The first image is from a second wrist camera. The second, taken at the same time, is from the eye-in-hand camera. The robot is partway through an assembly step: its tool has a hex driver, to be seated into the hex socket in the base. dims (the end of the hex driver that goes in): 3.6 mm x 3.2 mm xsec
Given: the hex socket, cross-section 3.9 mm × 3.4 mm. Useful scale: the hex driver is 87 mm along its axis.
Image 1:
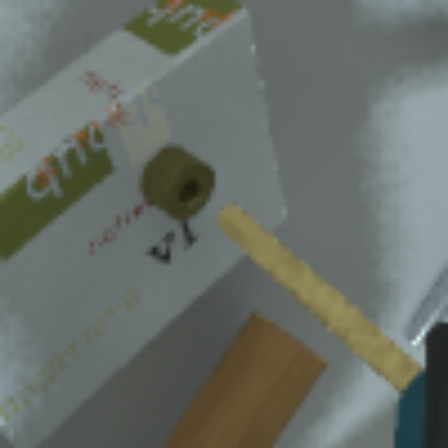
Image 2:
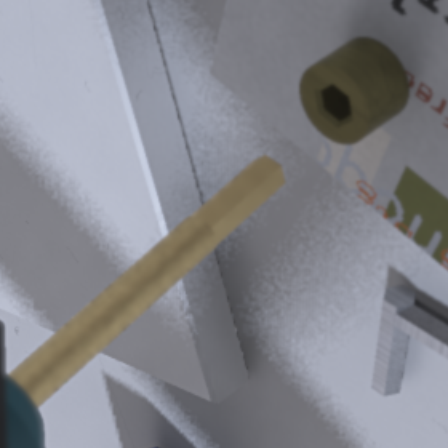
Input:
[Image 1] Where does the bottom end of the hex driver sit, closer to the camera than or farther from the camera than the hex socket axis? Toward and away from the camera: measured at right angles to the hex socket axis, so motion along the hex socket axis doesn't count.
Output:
closer
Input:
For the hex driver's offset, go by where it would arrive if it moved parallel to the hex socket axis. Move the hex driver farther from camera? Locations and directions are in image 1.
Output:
Yes
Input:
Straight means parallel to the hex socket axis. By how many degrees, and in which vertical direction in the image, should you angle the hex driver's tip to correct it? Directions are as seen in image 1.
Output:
5.9° down
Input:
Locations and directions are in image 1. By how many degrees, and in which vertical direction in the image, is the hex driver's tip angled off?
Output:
5.9° up
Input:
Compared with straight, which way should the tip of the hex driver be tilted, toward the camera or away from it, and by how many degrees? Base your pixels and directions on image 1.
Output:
Toward the camera, 3.0°
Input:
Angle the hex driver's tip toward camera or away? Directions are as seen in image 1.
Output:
toward
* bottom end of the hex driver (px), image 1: x=227, y=214
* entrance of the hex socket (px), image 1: x=191, y=192
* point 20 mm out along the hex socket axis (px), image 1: x=304, y=270
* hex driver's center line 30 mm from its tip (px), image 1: x=396, y=367
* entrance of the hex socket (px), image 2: x=333, y=104
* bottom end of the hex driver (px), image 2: x=271, y=170
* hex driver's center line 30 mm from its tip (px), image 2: x=44, y=372
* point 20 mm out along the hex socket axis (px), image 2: x=172, y=213
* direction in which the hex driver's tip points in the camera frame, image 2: [0.70, -0.60, 0.37]
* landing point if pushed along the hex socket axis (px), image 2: x=333, y=127
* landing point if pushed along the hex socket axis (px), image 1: x=182, y=184
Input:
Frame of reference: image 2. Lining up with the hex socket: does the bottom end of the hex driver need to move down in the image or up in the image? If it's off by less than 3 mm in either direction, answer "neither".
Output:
neither
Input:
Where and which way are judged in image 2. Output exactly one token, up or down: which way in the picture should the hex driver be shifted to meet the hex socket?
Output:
up
